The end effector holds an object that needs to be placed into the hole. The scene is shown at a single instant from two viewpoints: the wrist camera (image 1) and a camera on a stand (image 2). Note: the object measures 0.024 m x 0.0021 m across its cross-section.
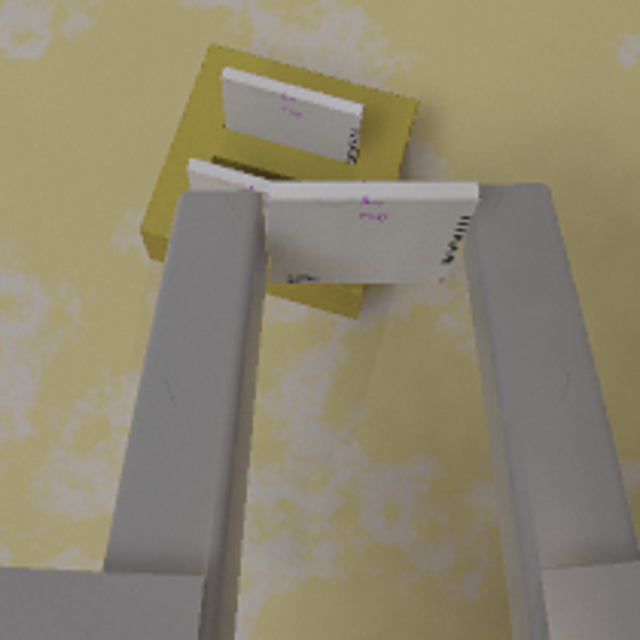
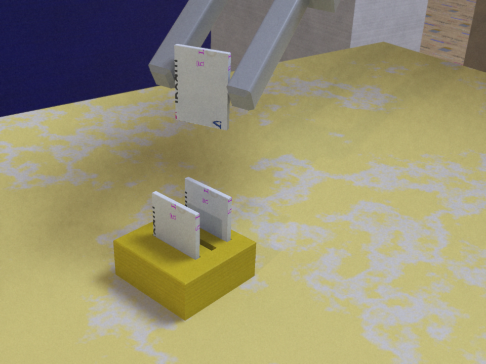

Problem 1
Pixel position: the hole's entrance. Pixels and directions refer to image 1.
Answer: [276, 181]

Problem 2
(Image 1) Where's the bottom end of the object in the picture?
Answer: [356, 276]

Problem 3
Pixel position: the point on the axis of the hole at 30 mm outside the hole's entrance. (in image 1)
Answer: [276, 106]

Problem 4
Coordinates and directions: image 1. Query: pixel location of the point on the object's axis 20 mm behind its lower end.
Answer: [366, 226]

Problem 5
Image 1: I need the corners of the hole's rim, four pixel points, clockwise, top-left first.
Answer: [213, 155], [346, 193], [341, 208], [207, 169]

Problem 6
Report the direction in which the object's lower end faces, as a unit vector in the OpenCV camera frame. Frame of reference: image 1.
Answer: [-0.06, 0.42, 0.91]

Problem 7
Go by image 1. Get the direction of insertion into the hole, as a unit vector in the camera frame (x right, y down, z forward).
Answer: [-0.06, 0.41, 0.91]

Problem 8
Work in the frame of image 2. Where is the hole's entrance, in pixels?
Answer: [191, 237]

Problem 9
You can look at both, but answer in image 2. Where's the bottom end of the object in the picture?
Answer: [201, 124]

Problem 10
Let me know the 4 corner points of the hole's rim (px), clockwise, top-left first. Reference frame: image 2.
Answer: [168, 226], [173, 224], [216, 247], [211, 250]

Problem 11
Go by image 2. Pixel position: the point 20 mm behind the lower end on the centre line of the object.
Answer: [202, 78]

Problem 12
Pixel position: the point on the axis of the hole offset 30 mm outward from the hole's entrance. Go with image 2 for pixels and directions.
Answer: [191, 169]

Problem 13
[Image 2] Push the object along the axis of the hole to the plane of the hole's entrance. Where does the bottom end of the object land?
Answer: [201, 199]

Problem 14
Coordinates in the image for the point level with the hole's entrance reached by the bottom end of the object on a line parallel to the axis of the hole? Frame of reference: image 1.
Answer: [342, 339]

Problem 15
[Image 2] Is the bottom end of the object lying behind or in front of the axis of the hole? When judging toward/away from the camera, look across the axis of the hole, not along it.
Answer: behind

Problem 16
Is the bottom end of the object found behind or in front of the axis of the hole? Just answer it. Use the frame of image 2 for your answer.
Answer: behind

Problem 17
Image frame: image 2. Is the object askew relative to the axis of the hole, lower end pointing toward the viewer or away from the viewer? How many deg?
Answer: 0°

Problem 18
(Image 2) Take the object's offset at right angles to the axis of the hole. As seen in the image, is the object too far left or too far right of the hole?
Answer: Too far right

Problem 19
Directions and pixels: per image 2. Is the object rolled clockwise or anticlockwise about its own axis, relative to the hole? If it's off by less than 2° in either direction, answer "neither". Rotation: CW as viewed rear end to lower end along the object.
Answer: anticlockwise

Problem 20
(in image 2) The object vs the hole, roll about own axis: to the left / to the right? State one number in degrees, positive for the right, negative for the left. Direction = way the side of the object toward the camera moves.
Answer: 17

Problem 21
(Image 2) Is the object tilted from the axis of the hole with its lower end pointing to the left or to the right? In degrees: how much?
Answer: 0°

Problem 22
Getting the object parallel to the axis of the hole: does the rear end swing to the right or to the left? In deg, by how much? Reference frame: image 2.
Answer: 0°
